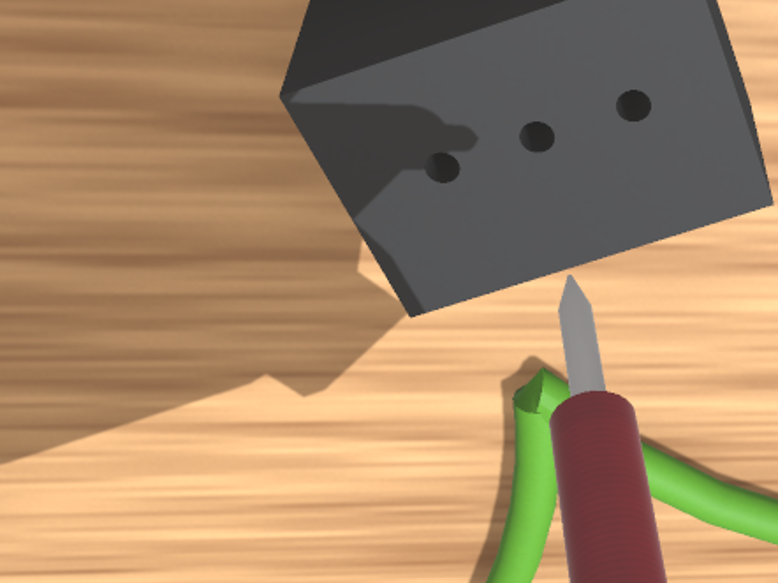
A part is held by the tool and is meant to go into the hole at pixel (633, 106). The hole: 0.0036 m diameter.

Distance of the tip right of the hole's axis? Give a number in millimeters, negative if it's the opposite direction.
-7
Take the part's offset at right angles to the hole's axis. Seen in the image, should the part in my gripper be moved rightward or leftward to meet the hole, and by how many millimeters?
Rightward, 7 mm
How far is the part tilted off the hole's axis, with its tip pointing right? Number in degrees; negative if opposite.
-5
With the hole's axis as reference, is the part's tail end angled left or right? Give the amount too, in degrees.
right, 5°
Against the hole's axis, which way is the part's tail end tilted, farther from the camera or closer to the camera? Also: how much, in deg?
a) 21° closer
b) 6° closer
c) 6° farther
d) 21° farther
c
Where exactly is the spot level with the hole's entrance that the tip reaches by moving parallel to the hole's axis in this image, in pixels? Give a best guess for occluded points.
(567,158)
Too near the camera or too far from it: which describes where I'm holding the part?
Too far from it.
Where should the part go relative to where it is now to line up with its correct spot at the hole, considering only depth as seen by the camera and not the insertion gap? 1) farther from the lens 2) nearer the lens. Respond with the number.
2
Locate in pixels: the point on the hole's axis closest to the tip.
(644,219)
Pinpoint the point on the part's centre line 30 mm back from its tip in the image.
(610,531)
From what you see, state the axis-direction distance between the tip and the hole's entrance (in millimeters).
21 mm
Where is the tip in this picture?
(569,276)
